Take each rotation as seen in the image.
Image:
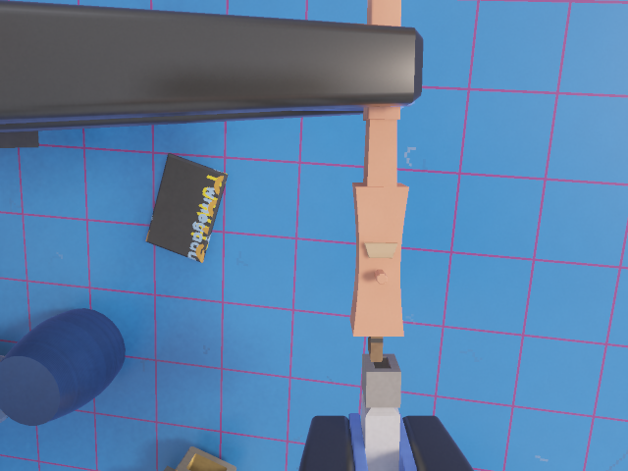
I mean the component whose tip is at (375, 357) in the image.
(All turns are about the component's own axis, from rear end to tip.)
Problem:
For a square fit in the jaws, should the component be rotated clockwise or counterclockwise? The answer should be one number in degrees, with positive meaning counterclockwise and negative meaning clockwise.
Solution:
0
